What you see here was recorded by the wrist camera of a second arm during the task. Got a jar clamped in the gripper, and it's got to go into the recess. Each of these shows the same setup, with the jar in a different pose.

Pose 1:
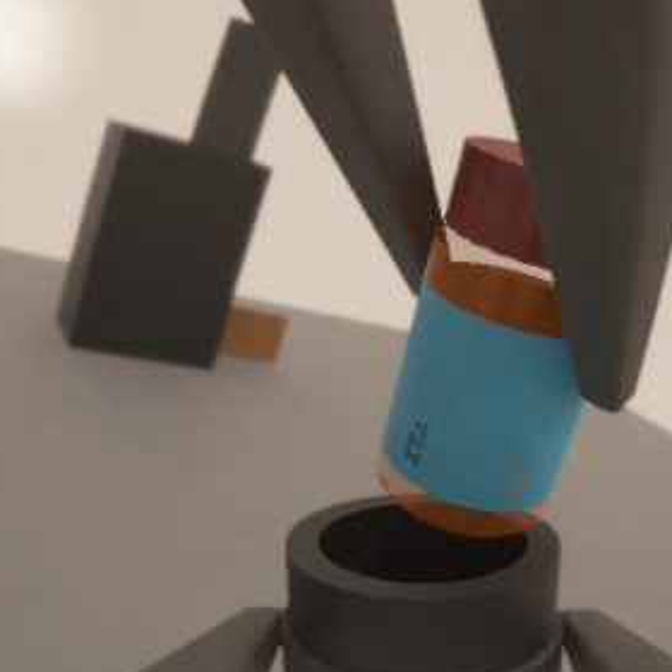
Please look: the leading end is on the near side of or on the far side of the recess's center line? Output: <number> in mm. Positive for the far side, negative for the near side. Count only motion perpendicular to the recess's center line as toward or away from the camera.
5.5

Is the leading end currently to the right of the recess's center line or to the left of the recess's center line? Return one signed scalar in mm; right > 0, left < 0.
5.6

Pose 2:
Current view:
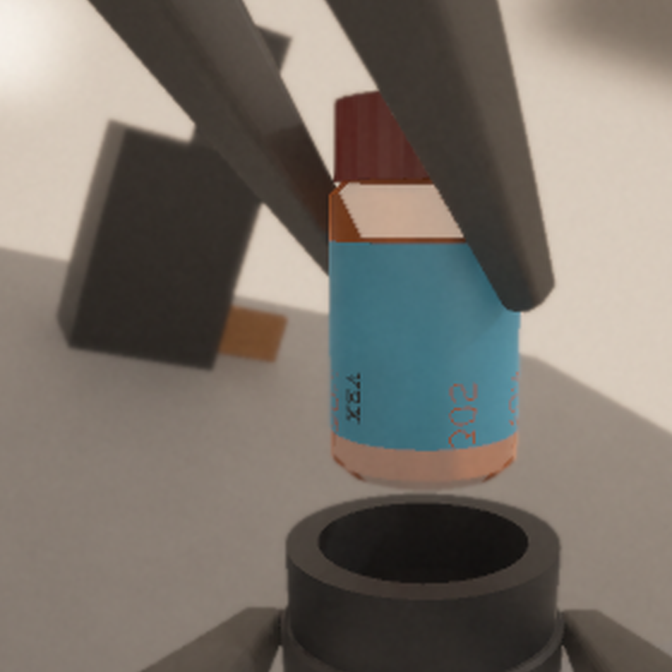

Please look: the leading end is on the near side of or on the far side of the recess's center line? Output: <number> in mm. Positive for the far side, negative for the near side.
0.0

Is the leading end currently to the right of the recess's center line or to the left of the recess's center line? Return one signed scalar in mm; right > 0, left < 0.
0.0

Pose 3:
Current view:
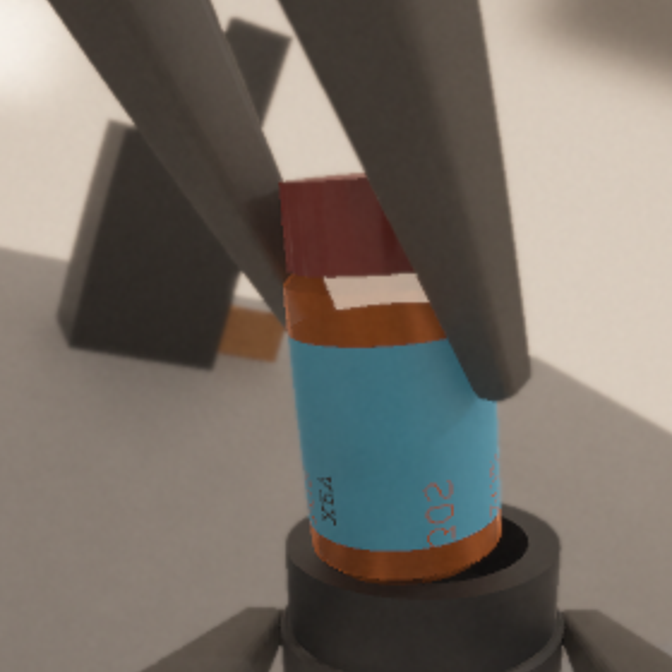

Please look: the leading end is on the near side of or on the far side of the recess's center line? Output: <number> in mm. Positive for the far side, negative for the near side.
-5.9

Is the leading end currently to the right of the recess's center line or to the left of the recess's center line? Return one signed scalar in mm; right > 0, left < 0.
-2.4

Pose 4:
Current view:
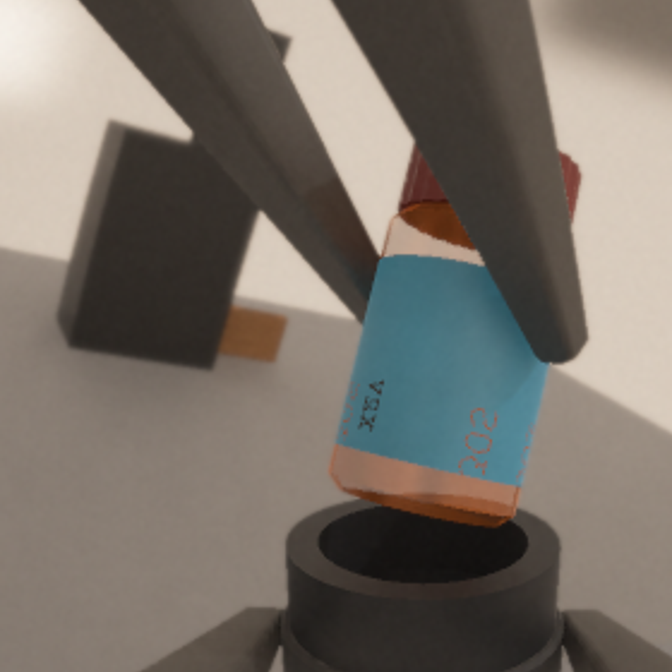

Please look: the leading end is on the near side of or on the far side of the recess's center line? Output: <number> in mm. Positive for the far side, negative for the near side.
-6.6

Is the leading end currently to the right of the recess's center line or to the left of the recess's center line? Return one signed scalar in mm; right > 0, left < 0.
-0.8

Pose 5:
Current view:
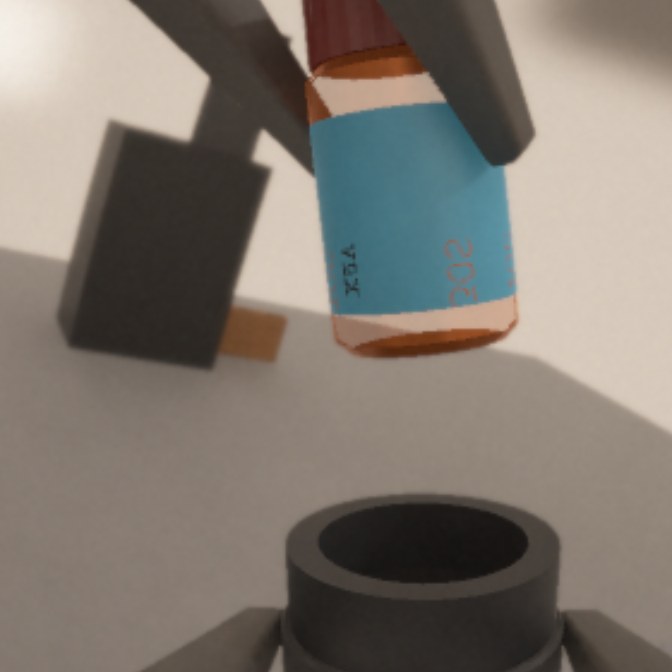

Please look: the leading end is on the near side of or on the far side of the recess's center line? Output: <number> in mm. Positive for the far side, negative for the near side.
2.5

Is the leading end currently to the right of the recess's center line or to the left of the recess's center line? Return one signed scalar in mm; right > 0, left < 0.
0.6

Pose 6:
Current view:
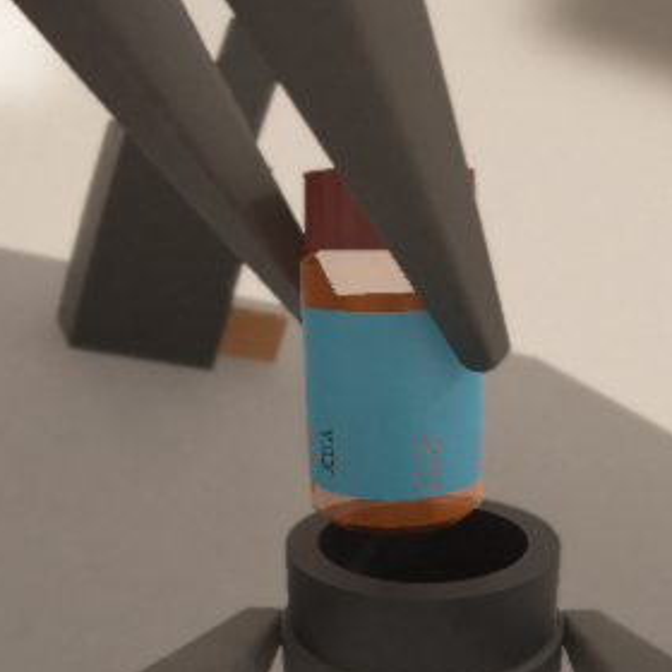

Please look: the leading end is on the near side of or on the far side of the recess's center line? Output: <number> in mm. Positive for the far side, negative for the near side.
7.7

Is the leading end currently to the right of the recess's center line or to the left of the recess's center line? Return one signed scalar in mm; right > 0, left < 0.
-4.4
